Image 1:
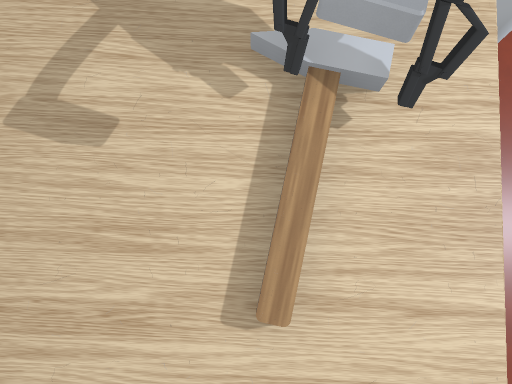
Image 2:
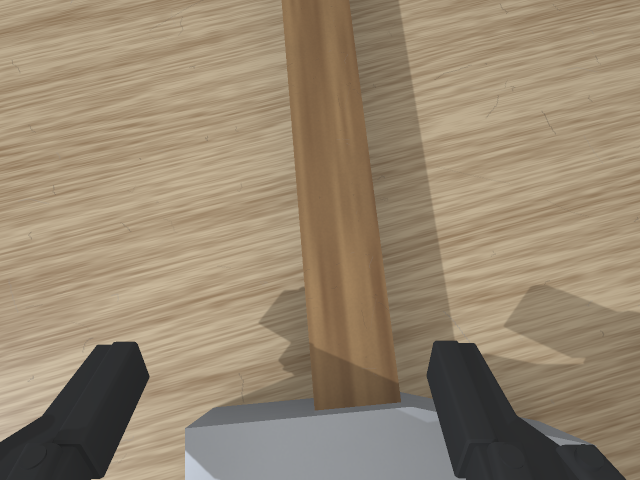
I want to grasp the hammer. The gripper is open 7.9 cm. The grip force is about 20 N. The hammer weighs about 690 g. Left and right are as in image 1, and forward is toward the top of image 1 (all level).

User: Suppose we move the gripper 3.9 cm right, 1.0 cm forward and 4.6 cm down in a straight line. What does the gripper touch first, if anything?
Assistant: The hammer
